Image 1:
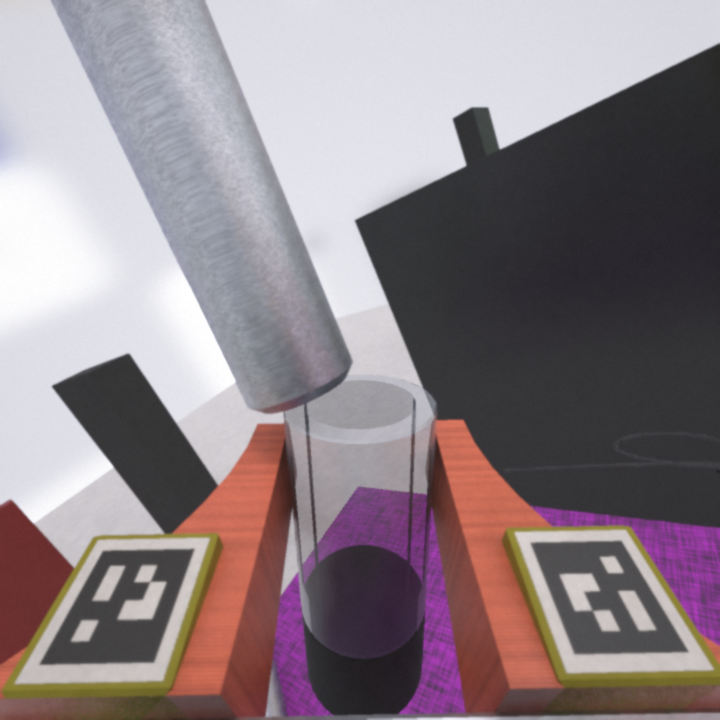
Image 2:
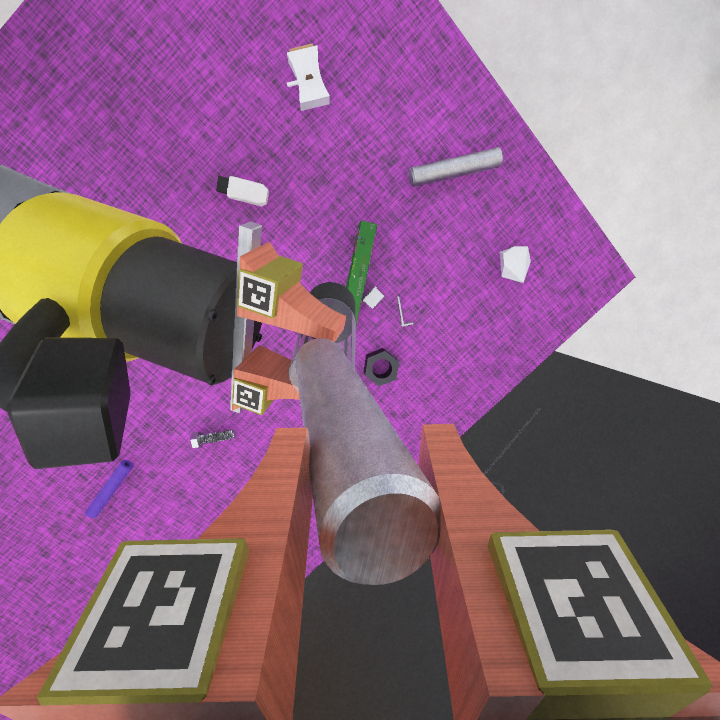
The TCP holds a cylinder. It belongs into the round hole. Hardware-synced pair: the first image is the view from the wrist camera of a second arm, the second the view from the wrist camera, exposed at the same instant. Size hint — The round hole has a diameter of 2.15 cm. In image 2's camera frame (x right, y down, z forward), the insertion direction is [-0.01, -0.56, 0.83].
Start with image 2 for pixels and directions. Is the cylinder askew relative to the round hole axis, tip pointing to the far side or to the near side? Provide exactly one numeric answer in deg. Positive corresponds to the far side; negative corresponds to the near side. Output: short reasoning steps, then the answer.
Tip at [320, 361]
50 mm back along its center line: [337, 407]
If it were straight, that would be at [306, 454]
The difference has a component of 41.4 px to the near side
At about 2.4 px/mm, that's 41.4 / 2.4 = 17.2 mm
Its rear end leans asin(17.2 / 50) = 20° that way, so its tip points to the far side
Final answer: +20
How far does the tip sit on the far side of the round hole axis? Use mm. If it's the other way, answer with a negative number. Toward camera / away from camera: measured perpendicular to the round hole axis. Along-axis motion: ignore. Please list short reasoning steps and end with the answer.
Image 2: tip at [320, 361], round hole at [321, 376]
Image 1: tip at [305, 391], round hole at [360, 401]
Let g be the gap along the axis, d the offset away from image 2's camera, and s the offset to the right in image 2
s ≈ -1.7 mm
In image 2 it looks -6.2 mm out along the axis: 0.61 g + 0.8 d + 0.01 s = -6.2
In image 1 it looks 1.9 mm out along the axis: 0.9 g + 0.03 d + 0.43 s = 1.9
Solving: g = 3.3 mm, d = -10.2 mm
Final answer: -10.2
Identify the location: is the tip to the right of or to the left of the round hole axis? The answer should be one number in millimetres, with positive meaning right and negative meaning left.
-1.7
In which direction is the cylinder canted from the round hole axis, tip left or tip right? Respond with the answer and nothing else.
left
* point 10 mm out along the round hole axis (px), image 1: [359, 351]
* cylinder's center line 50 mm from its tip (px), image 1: [179, 108]
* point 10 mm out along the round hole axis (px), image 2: [320, 390]
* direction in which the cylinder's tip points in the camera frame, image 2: [-0.20, -0.26, 0.94]
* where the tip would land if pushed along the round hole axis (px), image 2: [320, 357]
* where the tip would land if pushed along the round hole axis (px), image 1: [306, 407]
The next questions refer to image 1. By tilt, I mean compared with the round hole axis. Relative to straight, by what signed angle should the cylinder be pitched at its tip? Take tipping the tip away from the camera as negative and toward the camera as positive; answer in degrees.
-9°
